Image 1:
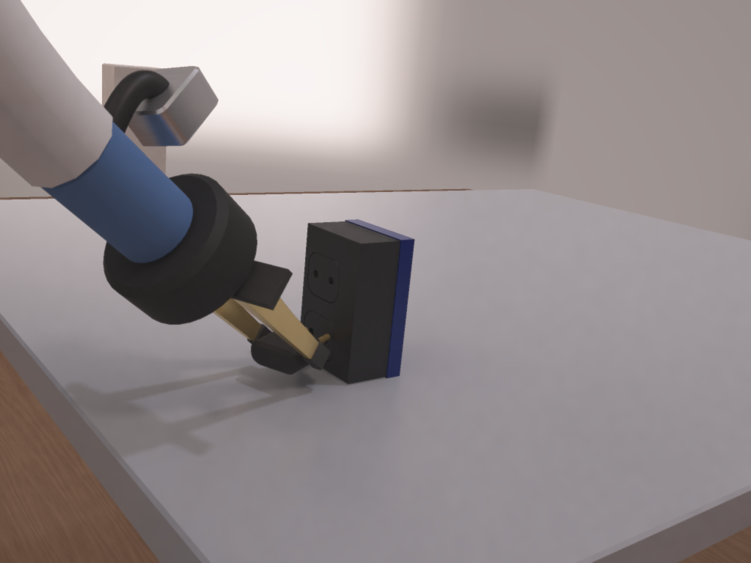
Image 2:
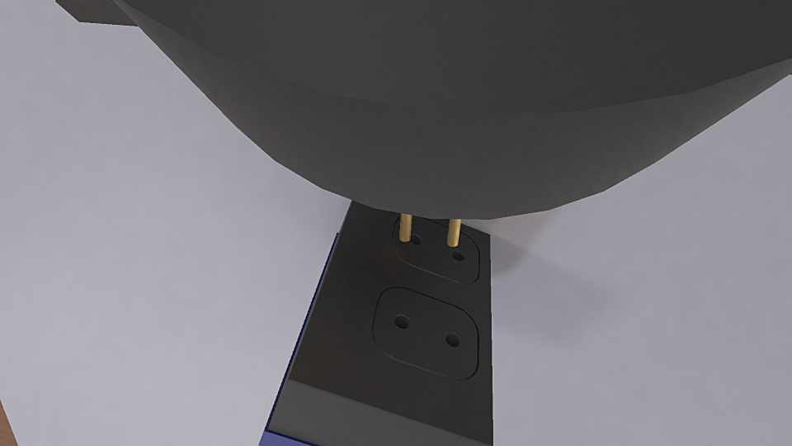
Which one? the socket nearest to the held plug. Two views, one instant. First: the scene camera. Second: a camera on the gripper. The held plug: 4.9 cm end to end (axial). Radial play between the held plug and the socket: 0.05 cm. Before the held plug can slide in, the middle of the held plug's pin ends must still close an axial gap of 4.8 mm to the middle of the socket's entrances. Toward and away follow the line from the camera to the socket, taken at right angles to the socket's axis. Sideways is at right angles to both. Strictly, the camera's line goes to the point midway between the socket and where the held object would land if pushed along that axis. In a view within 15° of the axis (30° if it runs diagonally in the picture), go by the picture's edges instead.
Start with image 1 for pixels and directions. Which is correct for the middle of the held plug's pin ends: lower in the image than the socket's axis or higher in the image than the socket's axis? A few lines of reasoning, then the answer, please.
Tip at [317, 333], socket at [318, 335]
Gap along the axis ≈ 4.8 mm
Pushed straight in, it lands at [323, 332]
Its miss has a component of 2.7 px toward the top of the picture
Scale that way ≈ 1.42 px/mm
Offset = 2.7 / 1.42 = 1.9 mm
So: higher
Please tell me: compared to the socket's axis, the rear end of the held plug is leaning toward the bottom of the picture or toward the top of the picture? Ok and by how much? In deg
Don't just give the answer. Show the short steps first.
Tip at [317, 333]
30 mm back along its center line: [289, 348]
If it were straight, that would be at [280, 338]
The difference has a component of 11.3 px toward the bottom of the picture
At about 1.49 px/mm, that's 11.3 / 1.49 = 7.6 mm
Its rear end leans asin(7.6 / 30) = 15° that way, so its tip points toward the top of the picture
So: down, 15 degrees
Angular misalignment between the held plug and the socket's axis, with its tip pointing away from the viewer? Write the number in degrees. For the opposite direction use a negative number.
14
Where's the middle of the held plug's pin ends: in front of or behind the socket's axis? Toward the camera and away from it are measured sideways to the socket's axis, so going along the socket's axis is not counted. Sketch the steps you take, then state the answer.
Image 1: tip at [317, 333], socket at [318, 335]
Image 2: tip at [428, 242], socket at [437, 247]
Let g be the gap along the axis, d the offset away from image 1's camera, and s the offset downward in image 1
s ≈ -1.9 mm
In image 1 it looks 0.4 mm out along the axis: 0.84 g + 0.54 d = 0.4
In image 2 it looks -4.1 mm across the axis (right is positive): 0.78 d - 0.63 s = -4.1
Solving: g = 4.8 mm, d = -6.8 mm
So: in front
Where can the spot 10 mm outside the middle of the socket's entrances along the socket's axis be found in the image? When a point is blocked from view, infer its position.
[306, 337]
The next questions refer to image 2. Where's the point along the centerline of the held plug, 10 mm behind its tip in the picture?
[430, 220]
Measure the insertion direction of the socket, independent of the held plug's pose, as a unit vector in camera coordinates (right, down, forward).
[-0.34, 0.69, 0.63]
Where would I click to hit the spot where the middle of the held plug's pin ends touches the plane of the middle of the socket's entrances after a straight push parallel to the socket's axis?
[423, 249]
